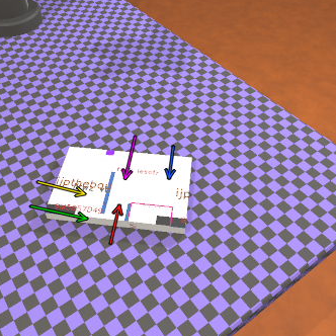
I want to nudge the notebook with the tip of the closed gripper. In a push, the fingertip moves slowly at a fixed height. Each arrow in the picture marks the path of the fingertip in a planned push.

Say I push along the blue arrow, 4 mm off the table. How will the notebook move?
It slides, and turns clockwise by about 20° (seen from above).
